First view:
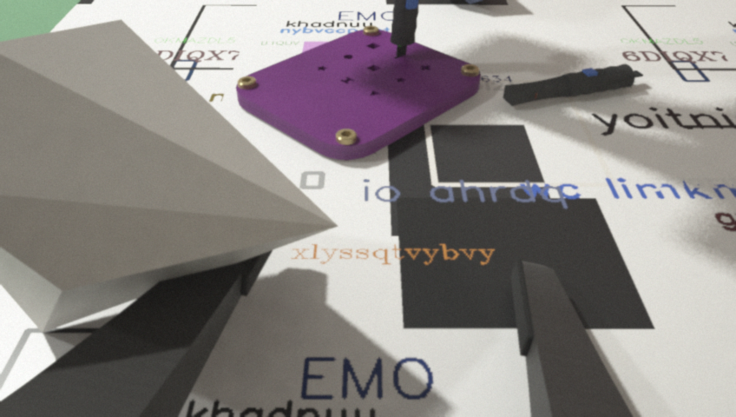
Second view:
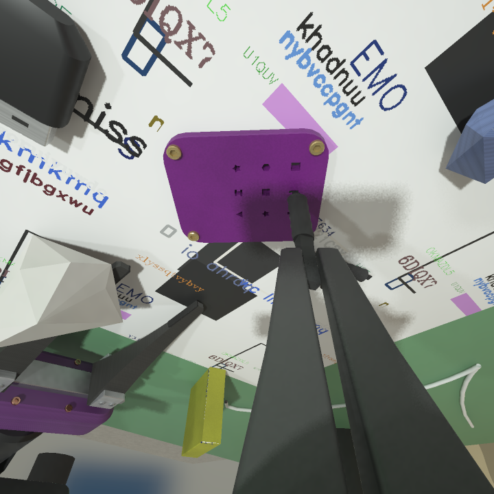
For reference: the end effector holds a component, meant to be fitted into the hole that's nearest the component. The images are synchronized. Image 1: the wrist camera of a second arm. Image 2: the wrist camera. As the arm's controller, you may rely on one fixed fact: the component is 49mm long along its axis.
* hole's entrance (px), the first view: (398, 56)
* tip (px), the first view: (401, 55)
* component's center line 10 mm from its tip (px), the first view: (403, 27)
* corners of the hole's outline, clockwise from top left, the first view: (393, 57), (401, 54), (403, 55), (395, 58)
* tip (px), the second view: (295, 192)
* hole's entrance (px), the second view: (293, 191)
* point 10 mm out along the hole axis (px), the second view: (296, 205)
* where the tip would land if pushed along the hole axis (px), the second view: (295, 191)
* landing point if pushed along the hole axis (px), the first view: (401, 55)

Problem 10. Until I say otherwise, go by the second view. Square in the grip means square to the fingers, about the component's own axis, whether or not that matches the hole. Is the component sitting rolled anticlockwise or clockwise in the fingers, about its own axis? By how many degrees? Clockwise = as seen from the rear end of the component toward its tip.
Hard to tell from this view: somewhere between 42 deg clockwise and 13 deg clockwise. I'd look again from closer, or from another side.

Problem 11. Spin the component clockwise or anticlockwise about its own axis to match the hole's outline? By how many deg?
Hard to tell from this view: probably between 17 deg anticlockwise and 46 deg anticlockwise. A closer look or another angle would help.

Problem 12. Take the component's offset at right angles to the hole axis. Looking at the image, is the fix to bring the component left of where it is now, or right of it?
The fix is to bring it left.

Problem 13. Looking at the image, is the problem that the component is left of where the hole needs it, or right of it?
It's right of it.

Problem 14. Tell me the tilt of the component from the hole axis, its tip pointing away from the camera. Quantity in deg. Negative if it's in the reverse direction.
-5

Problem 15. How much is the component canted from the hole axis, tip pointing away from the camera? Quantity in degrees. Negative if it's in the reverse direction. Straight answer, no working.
-5

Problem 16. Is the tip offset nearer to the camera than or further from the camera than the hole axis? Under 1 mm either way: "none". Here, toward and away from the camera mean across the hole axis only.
none

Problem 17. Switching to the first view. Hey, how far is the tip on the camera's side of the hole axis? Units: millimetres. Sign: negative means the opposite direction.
-0.6
